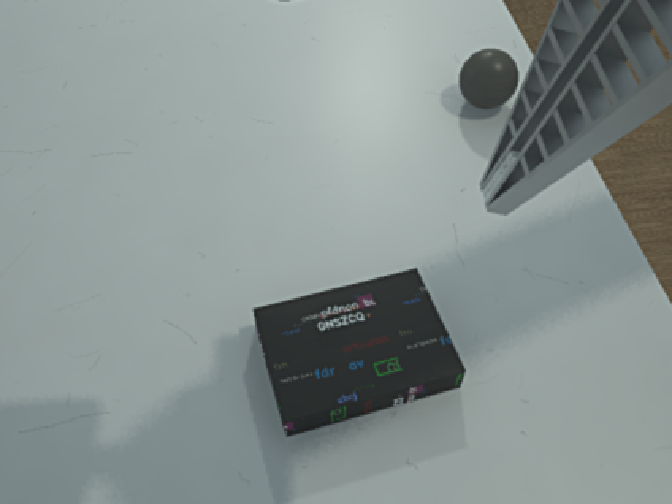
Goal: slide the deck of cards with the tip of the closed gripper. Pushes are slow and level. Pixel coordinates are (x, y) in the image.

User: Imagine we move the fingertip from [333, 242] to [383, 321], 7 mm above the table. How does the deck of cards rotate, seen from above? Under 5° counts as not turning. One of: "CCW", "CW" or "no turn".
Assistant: CW
